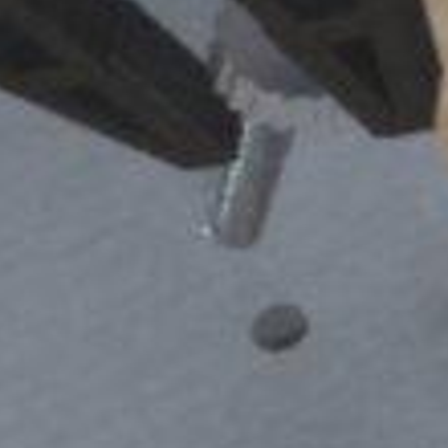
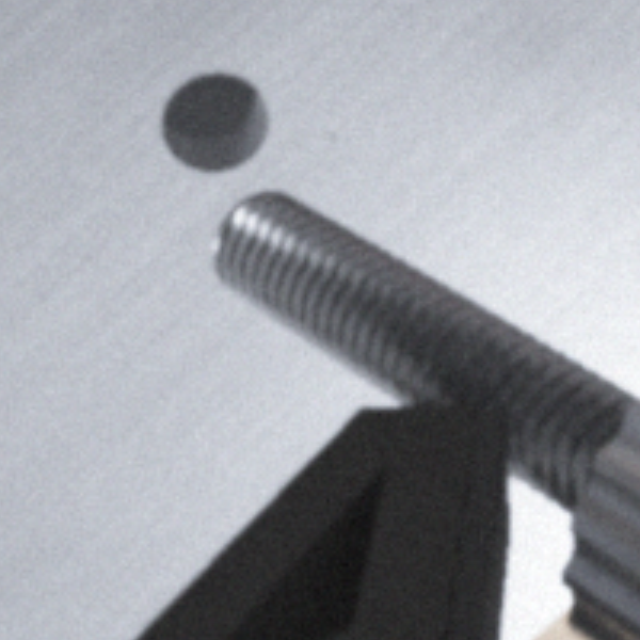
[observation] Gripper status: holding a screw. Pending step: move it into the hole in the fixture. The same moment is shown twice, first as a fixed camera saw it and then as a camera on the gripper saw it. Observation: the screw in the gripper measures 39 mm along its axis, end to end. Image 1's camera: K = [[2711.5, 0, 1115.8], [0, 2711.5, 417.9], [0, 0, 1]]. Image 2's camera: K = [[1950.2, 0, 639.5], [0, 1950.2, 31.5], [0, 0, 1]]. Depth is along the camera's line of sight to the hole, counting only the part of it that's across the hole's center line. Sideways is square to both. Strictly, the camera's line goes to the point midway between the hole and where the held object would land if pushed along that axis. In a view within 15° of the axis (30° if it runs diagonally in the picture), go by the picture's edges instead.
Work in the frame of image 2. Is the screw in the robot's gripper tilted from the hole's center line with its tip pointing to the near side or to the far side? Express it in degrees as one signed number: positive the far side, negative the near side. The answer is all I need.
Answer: -8
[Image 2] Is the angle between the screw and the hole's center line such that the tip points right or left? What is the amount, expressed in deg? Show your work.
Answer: Tip at [256, 240]
20 mm back along its center line: [492, 385]
If it were straight, that would be at [316, 419]
The difference has a component of 179.2 px right
At about 22.68 px/mm, that's 179.2 / 22.68 = 7.9 mm
Its back end leans asin(7.9 / 20) = 23° that way, so its tip points left
Final answer: 23 deg left
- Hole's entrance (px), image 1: [280, 327]
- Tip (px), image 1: [233, 229]
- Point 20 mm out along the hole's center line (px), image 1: [230, 225]
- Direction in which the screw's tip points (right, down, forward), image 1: [-0.41, 0.42, 0.81]
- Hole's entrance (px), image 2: [215, 123]
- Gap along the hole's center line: 19.1 mm
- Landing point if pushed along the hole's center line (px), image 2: [215, 120]
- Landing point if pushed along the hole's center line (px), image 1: [280, 325]
